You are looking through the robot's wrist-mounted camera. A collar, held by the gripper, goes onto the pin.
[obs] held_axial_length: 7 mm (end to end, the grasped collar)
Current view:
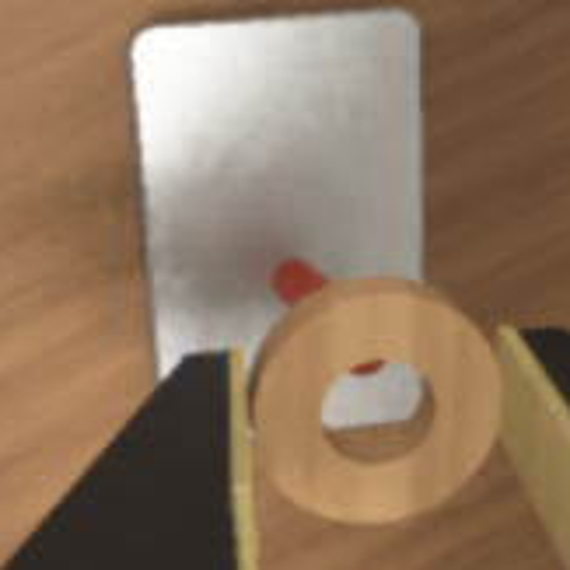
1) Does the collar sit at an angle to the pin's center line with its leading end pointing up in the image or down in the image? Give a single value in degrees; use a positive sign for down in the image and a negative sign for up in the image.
-7

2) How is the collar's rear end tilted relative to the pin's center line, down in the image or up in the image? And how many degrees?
Down, 7°

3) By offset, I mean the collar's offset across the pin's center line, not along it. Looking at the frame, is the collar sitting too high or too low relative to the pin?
Too low

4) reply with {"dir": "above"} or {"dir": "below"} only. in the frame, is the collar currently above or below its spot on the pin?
{"dir": "below"}

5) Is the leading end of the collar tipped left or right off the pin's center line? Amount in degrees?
Right, 3°
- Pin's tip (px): (363, 348)
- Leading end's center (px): (367, 390)
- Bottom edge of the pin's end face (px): (362, 375)
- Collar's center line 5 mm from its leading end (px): (375, 406)
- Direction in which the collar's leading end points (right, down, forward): [-0.09, -0.43, 0.90]
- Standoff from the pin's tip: 0.31 cm
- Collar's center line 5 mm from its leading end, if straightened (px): (377, 402)
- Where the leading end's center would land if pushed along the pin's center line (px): (360, 383)
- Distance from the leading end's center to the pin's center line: 0.48 cm
